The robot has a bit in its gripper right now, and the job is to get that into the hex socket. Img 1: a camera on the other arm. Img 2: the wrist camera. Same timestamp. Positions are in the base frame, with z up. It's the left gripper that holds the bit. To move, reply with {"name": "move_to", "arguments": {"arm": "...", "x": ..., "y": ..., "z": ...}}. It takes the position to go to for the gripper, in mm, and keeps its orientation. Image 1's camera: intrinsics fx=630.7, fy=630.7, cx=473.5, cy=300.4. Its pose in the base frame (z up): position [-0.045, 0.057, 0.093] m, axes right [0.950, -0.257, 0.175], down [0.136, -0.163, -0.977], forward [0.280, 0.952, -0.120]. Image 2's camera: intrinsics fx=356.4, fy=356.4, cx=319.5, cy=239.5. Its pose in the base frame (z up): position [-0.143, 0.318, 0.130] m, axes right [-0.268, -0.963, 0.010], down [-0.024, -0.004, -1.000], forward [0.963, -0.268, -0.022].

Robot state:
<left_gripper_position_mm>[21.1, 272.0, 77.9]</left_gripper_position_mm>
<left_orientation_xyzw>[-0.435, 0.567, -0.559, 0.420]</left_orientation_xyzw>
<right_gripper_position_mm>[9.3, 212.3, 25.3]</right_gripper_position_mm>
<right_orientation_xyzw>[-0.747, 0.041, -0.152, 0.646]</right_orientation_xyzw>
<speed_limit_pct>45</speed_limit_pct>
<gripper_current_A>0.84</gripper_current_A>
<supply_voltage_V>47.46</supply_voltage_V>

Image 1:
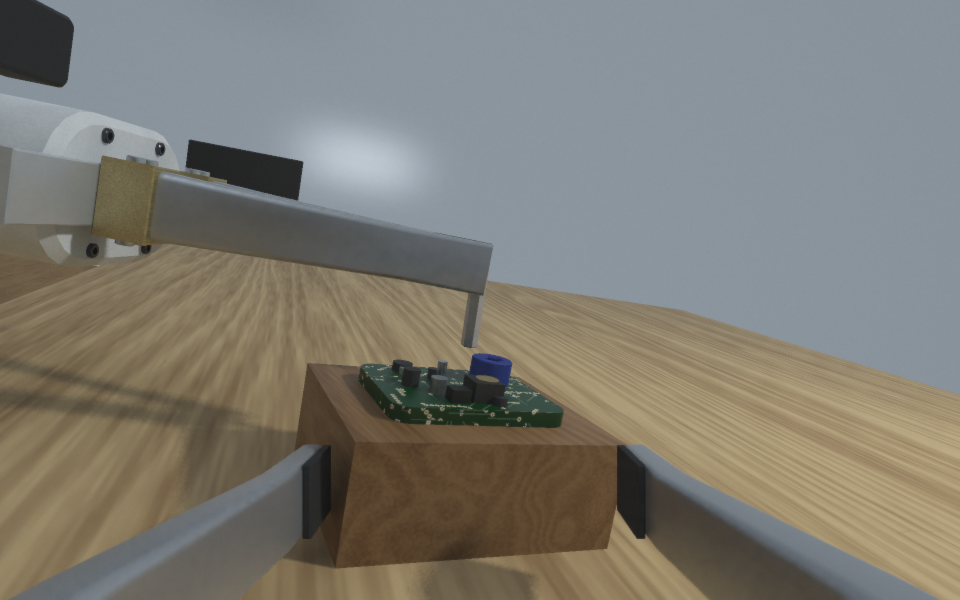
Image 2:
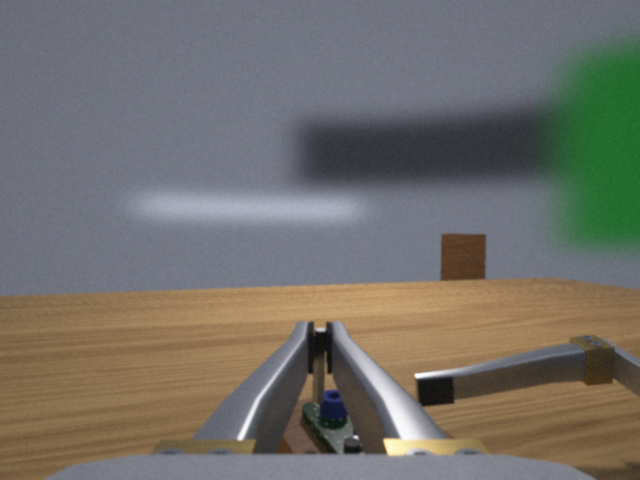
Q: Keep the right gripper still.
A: {"name": "move_to", "arguments": {"arm": "right", "x": 9.3, "y": 212.3, "z": 25.3}}
